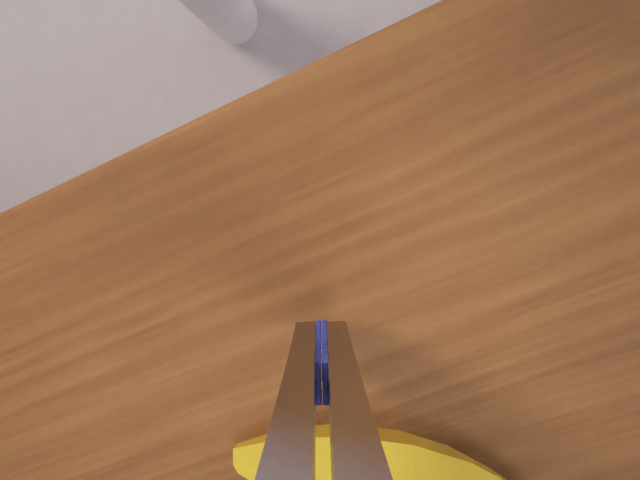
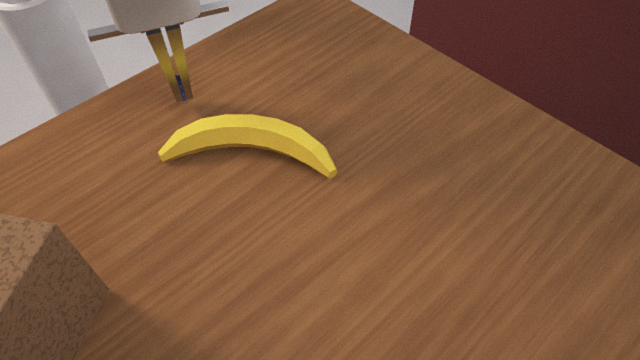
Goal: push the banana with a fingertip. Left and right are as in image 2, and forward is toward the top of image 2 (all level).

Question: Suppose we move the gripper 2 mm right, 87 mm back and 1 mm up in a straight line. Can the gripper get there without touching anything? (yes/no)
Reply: no
